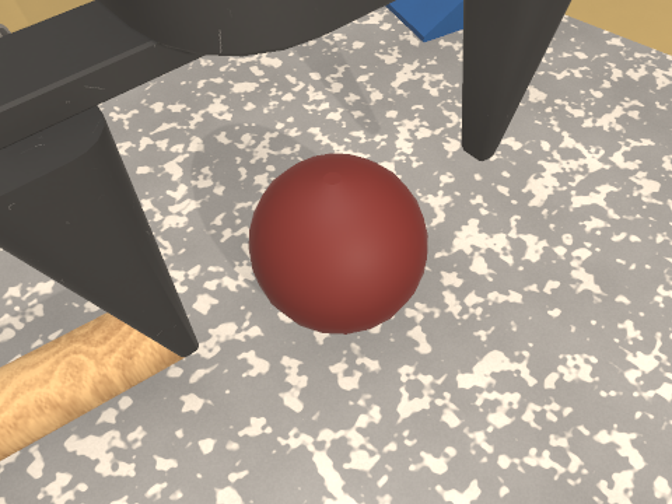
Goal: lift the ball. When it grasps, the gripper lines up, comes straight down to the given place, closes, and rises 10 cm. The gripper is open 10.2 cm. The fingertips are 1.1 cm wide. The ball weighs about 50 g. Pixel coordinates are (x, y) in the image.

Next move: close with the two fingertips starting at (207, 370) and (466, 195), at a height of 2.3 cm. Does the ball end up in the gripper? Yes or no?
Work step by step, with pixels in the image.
Way in: clear.
The fingers overlap it by 3.1 cm from their tips.
Width at the pads: 5.2 cm
Once gripped, the pads press on it about 10° from head-on.
Weight: about 50 g
Center of mass: (339, 245), 0.8 cm horizontally from the middle of where it's gripped
The pads can hold that.
Answer: Yes
